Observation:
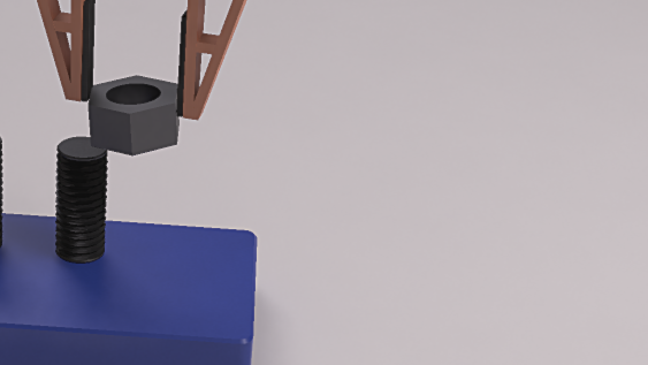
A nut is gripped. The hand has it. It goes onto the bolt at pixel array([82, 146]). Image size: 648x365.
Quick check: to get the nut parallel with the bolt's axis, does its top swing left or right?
Right
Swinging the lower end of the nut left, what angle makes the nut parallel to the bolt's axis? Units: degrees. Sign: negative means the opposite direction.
5.1
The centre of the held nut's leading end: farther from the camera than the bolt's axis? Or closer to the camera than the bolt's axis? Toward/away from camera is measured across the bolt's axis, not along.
Closer
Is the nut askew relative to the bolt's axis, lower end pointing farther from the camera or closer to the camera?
Closer
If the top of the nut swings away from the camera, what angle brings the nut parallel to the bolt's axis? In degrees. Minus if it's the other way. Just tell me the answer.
-1.8
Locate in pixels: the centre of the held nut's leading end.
(135, 135)
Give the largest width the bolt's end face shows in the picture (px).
48 px
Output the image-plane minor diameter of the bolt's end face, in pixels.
21 px
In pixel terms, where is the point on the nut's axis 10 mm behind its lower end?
(133, 105)
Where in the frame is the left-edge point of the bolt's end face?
(58, 146)
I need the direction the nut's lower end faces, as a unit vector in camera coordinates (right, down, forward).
[0.02, 0.90, 0.43]
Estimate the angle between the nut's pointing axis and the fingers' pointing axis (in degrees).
5.4°
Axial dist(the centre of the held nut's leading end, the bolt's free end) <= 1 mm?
No
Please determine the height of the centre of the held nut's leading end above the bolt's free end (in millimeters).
7.1 mm
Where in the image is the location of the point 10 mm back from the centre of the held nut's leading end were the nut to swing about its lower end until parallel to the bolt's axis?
(136, 105)
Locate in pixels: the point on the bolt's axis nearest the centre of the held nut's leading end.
(82, 125)
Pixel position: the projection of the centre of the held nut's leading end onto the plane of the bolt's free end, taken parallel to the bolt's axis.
(134, 156)
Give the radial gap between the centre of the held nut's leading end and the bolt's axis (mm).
16.9 mm
